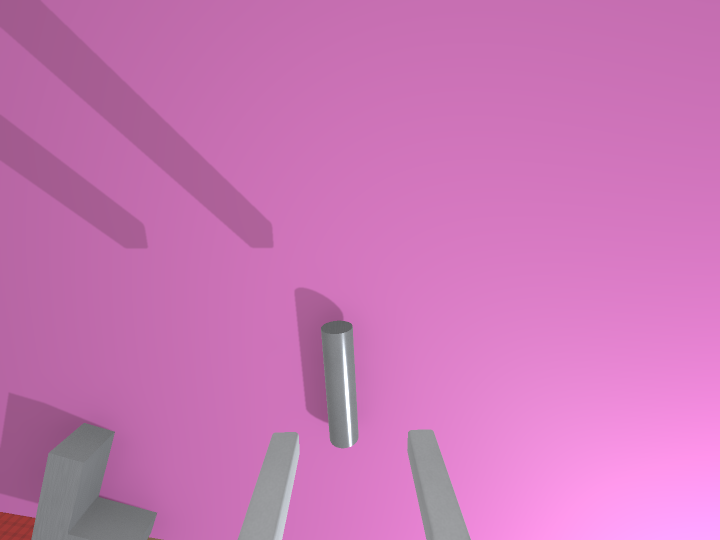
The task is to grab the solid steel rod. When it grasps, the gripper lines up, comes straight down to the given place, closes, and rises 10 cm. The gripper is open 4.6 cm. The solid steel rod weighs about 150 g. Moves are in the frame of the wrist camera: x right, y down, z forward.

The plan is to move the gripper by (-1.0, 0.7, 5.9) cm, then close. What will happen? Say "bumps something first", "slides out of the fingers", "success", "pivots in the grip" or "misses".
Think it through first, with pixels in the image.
Open fingertips: (302, 400) and (376, 399)
Their height above the table: 0.8 cm
Way in: clear.
The fingers overlap it by 1.1 cm from their tips.
Width at the pads: 1.8 cm
Once gripped, the pads press on it head-on.
Weight: about 150 g
Center of mass: (340, 384), 1.2 cm horizontally from the middle of where it's gripped
The pads can hold that.
Answer: success
